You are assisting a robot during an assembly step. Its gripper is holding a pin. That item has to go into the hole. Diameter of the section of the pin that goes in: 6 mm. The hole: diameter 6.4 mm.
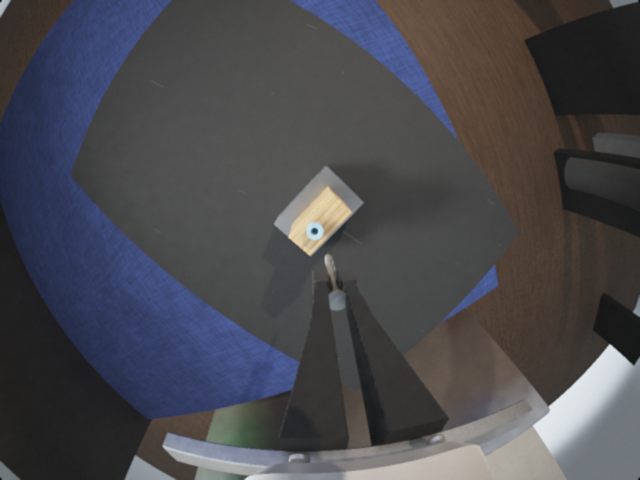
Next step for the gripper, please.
Shift the pin 8 mm left and 17 mm toward the camera. Then slide it straight in.
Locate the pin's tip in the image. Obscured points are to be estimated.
(327, 254)
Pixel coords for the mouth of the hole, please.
(315, 231)
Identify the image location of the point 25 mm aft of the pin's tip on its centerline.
(330, 266)
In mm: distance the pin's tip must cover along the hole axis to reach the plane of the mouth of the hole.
Can't tell exactly at this size: probably 0 to 20 mm. A closer look would help.
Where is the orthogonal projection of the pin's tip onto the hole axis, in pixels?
(315, 235)
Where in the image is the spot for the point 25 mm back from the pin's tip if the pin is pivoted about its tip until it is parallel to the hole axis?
(329, 266)
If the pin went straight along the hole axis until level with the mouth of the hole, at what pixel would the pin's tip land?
(326, 249)
